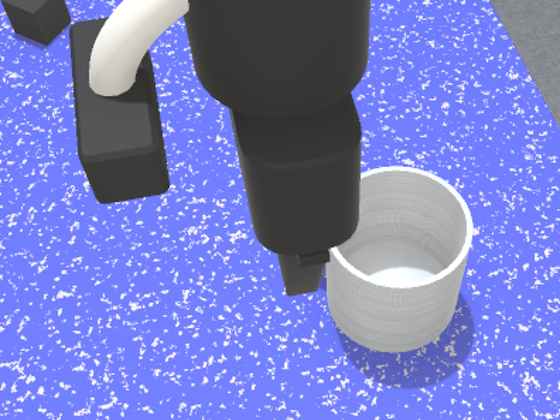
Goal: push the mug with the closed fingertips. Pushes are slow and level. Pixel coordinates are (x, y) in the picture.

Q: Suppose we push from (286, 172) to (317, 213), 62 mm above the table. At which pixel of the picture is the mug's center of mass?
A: (386, 264)

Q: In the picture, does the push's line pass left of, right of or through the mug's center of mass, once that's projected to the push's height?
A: Left of it

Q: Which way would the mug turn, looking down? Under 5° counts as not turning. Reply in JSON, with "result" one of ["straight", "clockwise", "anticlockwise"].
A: {"result": "anticlockwise"}
